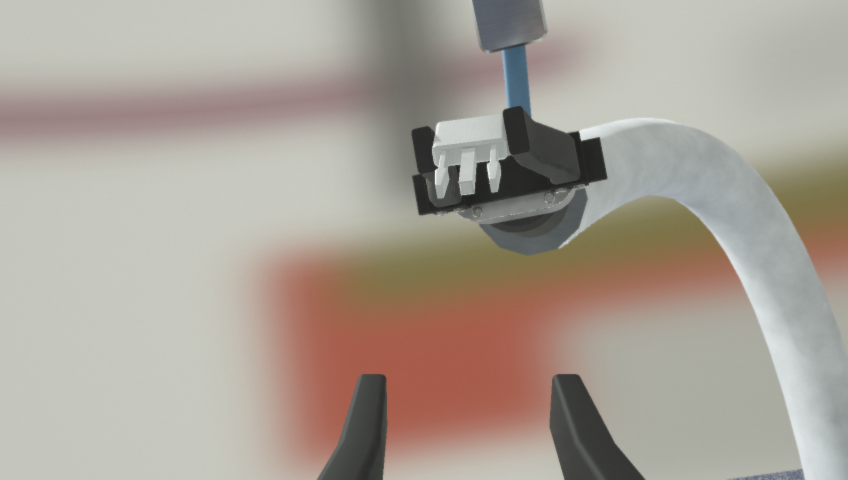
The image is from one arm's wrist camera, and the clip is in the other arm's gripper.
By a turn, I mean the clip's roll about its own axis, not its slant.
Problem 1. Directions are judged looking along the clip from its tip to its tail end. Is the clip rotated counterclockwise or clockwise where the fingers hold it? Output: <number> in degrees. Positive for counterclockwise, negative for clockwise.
-5
